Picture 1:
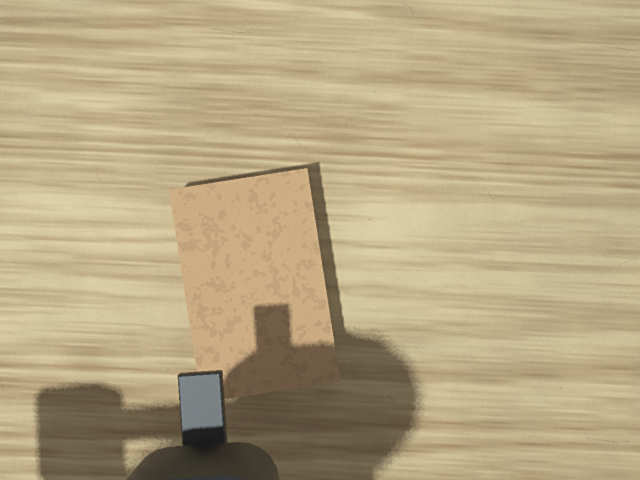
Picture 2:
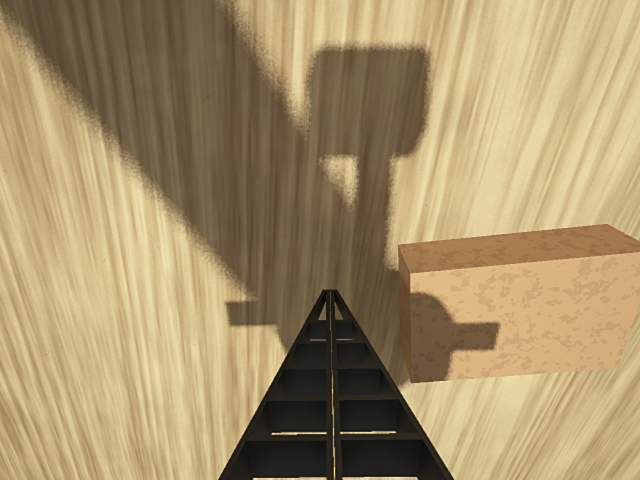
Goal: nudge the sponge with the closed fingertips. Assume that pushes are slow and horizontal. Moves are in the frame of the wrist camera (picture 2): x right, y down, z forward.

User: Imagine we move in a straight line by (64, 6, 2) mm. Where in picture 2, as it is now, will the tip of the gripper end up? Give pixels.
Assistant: (473, 307)

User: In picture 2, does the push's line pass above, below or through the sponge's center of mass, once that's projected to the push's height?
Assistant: Through it

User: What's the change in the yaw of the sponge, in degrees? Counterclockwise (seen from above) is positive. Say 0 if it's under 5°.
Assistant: 0

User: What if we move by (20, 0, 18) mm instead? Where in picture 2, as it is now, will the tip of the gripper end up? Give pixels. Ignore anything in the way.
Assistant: (370, 288)

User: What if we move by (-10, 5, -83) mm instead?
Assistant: (292, 382)

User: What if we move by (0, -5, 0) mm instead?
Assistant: (330, 282)

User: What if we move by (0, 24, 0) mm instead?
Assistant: (330, 348)

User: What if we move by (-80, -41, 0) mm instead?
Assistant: (147, 199)

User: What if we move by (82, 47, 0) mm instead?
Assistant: (518, 402)
